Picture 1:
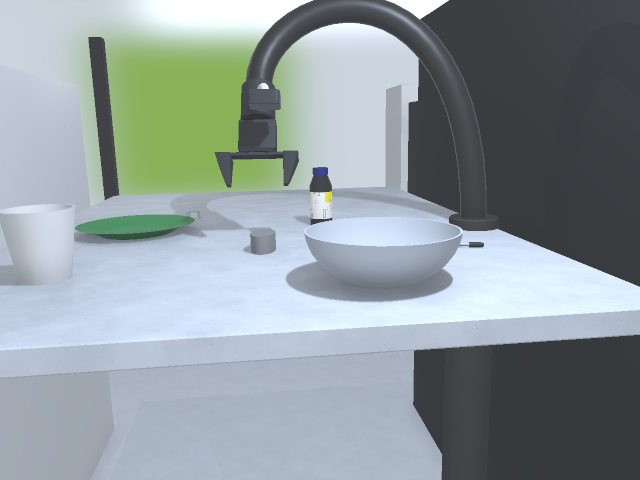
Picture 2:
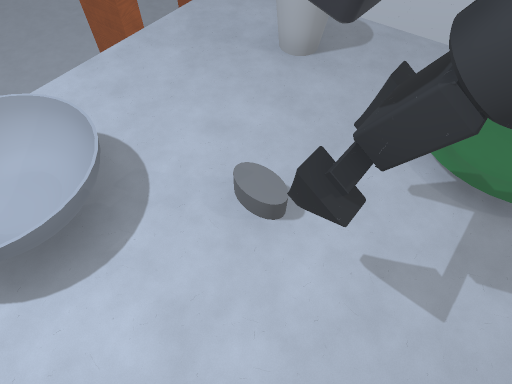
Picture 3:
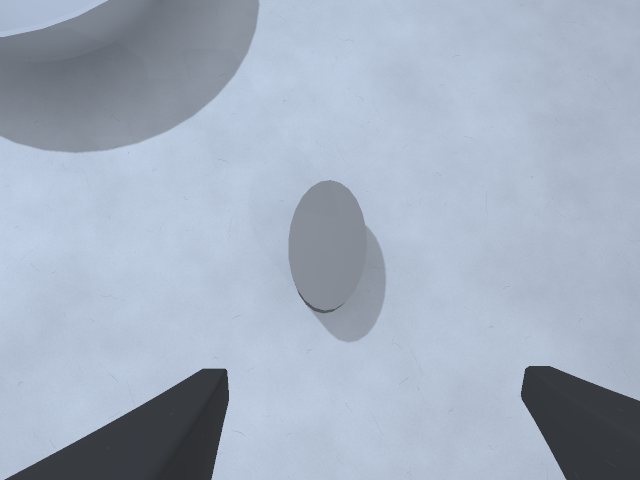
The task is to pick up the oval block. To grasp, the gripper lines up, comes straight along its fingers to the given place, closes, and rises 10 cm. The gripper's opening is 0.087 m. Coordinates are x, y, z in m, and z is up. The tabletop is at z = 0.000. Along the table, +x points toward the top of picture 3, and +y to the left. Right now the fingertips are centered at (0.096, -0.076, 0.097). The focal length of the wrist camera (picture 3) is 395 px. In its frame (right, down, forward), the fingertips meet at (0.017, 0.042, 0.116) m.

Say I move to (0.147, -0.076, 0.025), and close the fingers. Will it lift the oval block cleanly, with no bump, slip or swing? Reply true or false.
true

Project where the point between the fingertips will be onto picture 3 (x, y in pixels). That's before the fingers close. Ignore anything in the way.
(350, 258)
